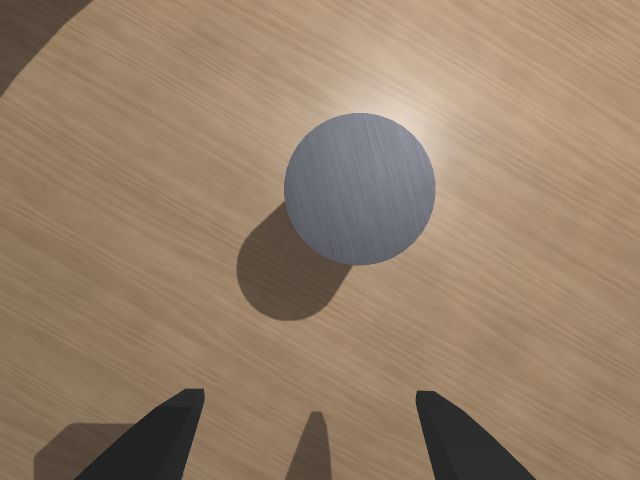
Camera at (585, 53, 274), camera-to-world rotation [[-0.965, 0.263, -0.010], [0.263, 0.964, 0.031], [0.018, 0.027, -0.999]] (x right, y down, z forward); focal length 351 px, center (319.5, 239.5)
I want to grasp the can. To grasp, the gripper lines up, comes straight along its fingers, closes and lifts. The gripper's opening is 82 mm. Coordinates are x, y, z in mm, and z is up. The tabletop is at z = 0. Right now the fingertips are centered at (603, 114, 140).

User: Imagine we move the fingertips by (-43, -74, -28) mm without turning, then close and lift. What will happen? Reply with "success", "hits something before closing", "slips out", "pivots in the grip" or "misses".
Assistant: success
